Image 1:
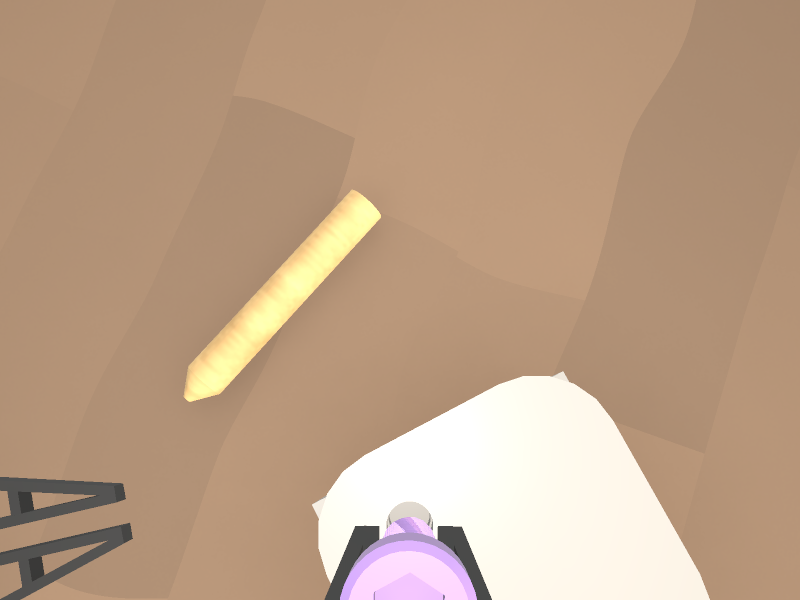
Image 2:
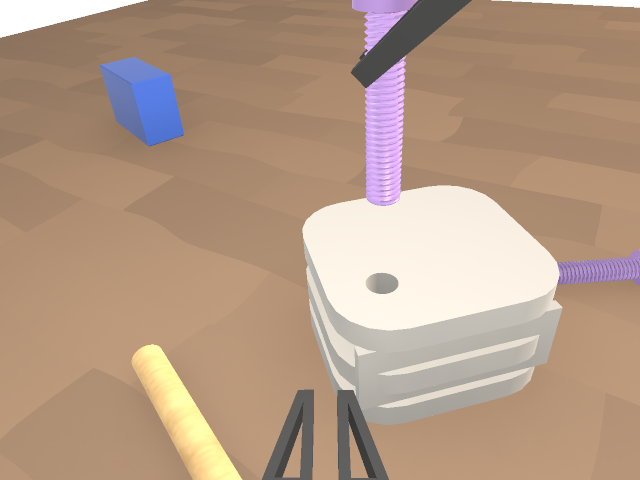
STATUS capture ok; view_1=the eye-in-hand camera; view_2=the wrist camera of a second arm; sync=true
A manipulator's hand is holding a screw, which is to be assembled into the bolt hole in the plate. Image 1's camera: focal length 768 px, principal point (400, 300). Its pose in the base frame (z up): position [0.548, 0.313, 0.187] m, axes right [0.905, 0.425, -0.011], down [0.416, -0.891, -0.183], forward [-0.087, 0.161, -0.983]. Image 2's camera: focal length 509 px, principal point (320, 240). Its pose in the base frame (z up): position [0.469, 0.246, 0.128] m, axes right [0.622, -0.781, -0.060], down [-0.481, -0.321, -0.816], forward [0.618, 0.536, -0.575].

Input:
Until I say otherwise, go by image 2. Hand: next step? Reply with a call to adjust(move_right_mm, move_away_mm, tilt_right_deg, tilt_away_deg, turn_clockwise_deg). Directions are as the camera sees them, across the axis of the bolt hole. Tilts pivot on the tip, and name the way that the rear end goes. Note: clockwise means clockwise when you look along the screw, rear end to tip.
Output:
adjust(0.0, 0.1, 0, 0, 0)
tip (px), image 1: (409, 543)
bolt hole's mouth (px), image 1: (409, 525)
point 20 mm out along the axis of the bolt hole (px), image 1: (409, 539)
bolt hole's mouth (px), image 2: (382, 283)
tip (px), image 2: (383, 197)
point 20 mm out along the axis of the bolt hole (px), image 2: (382, 217)
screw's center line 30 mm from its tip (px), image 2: (385, 63)
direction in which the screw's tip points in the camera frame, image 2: [0.06, 0.81, 0.58]
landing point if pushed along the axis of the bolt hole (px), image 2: (381, 283)
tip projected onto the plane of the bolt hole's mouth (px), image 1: (409, 525)
